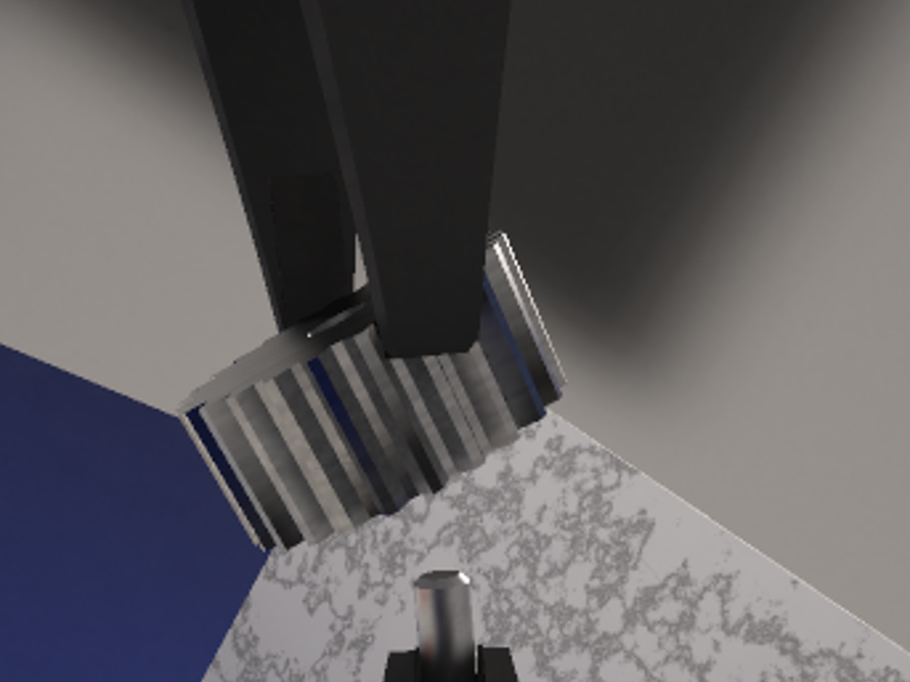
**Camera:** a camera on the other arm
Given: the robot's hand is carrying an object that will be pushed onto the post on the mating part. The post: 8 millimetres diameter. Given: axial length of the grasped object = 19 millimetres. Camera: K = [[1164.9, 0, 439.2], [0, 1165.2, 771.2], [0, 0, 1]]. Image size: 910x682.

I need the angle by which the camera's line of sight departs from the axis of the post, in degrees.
78.0°
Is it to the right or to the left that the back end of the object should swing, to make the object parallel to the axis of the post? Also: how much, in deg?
right, 21.4°
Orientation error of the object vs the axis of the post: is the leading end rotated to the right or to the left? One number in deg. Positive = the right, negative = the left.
21.4
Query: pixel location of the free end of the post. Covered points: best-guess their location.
(440, 574)
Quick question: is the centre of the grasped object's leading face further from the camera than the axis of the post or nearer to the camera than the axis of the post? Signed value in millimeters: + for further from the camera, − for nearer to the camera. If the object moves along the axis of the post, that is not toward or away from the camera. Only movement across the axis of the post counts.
0.5
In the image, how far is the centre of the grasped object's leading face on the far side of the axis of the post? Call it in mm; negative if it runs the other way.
0.5
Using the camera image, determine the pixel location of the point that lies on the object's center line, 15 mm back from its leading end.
(352, 352)
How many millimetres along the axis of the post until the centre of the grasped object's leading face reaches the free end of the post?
16.1 mm
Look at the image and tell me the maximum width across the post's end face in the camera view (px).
41 px
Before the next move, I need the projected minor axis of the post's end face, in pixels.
9 px
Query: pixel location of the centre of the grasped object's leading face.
(405, 457)
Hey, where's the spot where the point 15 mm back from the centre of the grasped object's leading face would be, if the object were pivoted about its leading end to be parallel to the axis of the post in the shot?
(394, 339)
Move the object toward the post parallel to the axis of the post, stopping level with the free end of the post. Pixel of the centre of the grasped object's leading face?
(416, 575)
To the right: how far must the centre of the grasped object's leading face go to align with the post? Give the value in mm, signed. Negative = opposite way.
3.3
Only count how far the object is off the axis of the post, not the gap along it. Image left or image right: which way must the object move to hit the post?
Image right
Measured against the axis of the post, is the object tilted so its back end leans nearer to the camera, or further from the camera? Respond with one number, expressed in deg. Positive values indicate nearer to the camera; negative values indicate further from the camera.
7.5
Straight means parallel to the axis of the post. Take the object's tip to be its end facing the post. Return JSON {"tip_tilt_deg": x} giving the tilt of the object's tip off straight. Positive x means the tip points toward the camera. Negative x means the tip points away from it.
{"tip_tilt_deg": -7.5}
